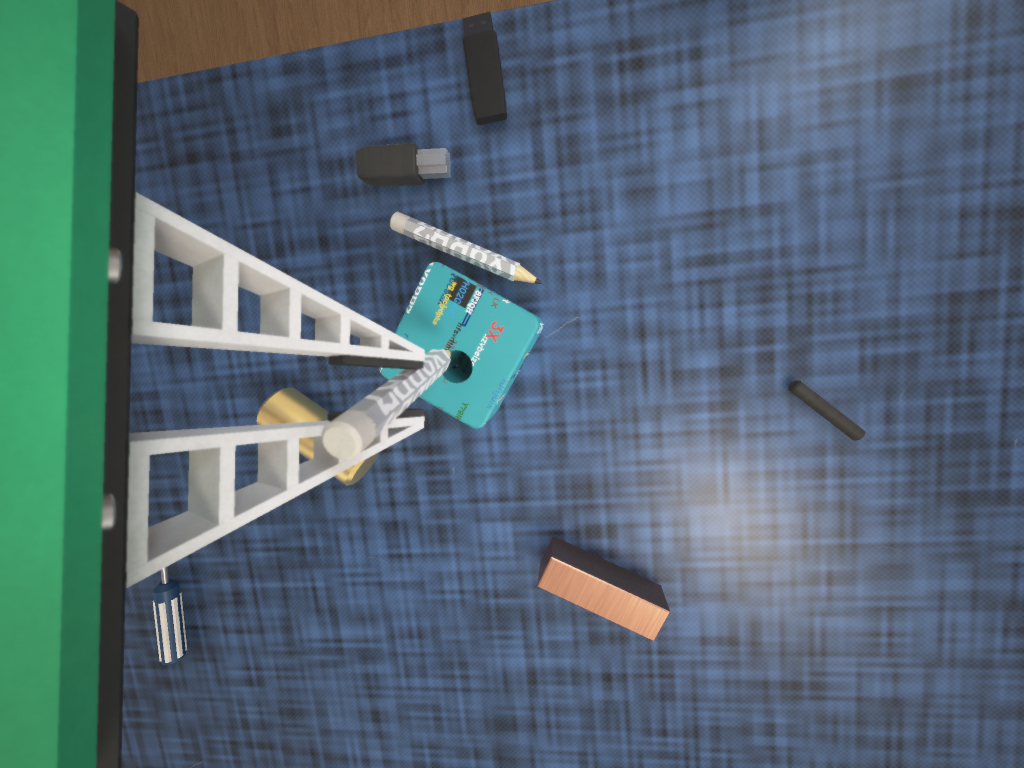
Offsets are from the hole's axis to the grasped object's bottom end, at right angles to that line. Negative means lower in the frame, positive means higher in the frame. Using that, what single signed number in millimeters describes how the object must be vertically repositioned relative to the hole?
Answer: -7.5 mm
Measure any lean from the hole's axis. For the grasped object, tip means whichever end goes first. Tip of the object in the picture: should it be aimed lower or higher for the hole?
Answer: lower
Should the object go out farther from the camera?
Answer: Yes
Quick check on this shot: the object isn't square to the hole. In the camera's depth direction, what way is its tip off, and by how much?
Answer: Toward the camera, 3°
